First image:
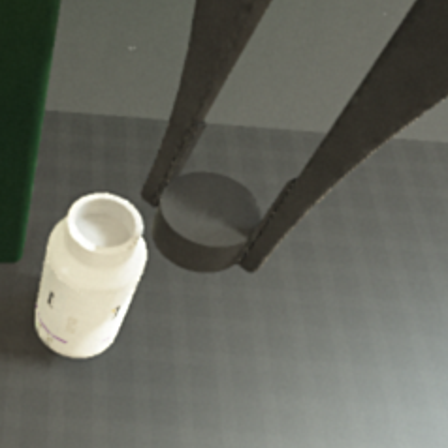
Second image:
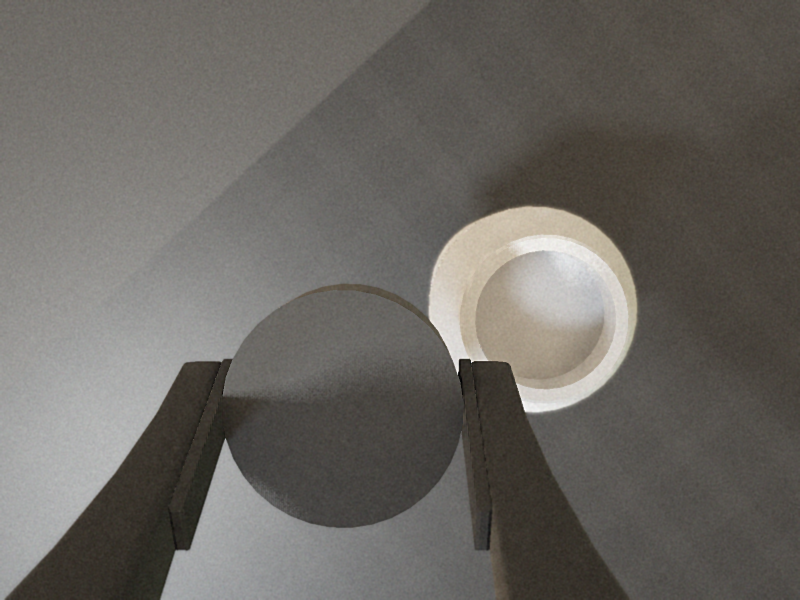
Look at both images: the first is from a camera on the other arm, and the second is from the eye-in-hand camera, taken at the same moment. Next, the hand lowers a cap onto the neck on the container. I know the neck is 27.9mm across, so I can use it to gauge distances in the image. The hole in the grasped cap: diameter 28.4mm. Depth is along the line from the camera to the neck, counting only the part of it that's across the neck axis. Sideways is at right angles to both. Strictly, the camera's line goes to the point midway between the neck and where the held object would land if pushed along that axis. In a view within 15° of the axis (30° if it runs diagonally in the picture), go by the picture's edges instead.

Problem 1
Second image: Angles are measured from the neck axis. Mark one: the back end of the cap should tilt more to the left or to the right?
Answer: left
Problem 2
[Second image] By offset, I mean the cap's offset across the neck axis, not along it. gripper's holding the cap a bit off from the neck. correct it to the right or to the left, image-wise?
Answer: to the right
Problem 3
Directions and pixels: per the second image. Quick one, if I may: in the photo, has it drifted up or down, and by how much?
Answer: Down, 9.1 mm
